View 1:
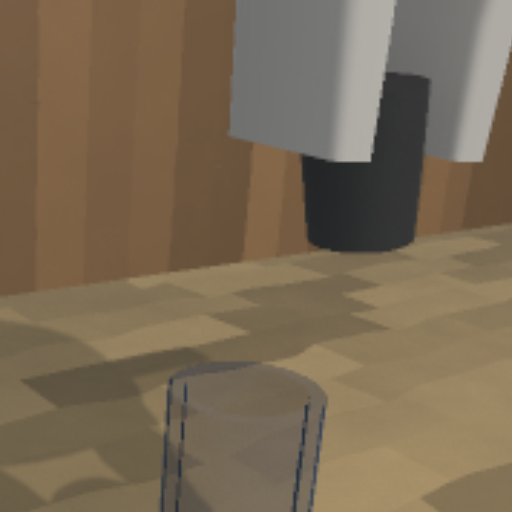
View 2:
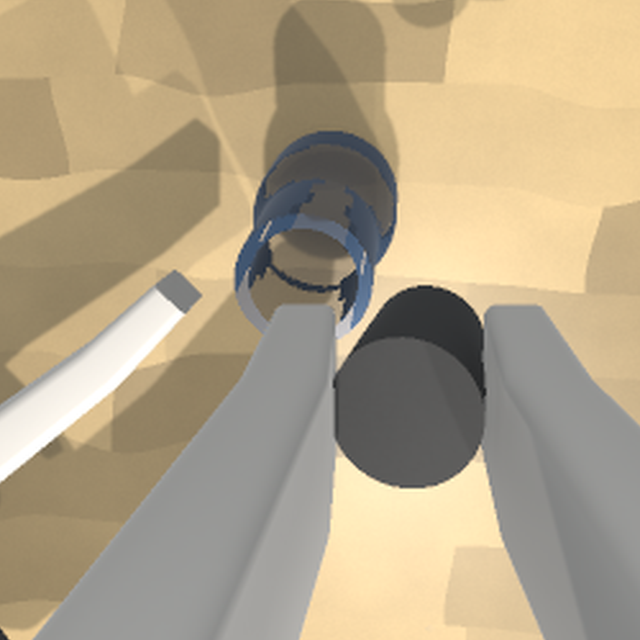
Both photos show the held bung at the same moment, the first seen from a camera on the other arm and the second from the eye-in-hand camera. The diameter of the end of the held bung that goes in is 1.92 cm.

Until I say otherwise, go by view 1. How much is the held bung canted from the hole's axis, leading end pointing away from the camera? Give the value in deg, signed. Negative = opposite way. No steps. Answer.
5
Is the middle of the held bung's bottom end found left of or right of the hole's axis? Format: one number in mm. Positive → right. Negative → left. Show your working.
Leading end at [360, 236], hole at [247, 390]
Gap along the axis ≈ 22.8 mm
Pushed straight in, it lands at [342, 365]
Its miss has a component of 91.3 px right
Scale that way ≈ 6.03 px/mm
Offset = 91.3 / 6.03 = 15.1 mm
So: 15.1
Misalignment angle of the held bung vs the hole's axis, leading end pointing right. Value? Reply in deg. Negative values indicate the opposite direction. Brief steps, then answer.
Leading end at [360, 236]
10 mm back along its center line: [361, 176]
If it were straight, that would be at [368, 175]
The difference has a component of 7.4 px left
At about 6.25 px/mm, that's 7.4 / 6.25 = 1.2 mm
Its back end leans asin(1.2 / 10) = 7° that way, so its leading end points right
So: 7
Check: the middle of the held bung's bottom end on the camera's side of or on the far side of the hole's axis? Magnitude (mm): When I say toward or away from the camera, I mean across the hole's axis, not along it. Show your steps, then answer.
View 1: leading end at [360, 236], hole at [247, 390]
View 2: leading end at [428, 340], hole at [303, 281]
Let g be the gap along the axis, d the offset away from view 1's camera, and s the offset to the right in view 1
s ≈ 15.1 mm
In view 1 it looks 26.9 mm out along the axis: 0.92 g + 0.38 d - 0.02 s = 26.9
In view 2 it looks 2.6 mm out along the axis: 0.36 g - 0.8 d + 0.47 s = 2.6
Solving: g = 23.0 mm, d = 16.0 mm
So: far side, 16.0 mm
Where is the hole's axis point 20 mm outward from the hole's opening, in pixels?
[259, 267]
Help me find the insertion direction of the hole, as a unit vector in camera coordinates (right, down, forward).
[-0.09, 0.93, 0.35]
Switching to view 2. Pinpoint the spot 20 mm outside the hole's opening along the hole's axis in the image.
[288, 326]
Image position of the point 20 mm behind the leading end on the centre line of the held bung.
[410, 397]
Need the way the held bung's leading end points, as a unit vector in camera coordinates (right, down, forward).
[0.18, -0.13, 0.98]
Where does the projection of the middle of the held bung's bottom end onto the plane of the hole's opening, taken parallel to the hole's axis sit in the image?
[425, 287]
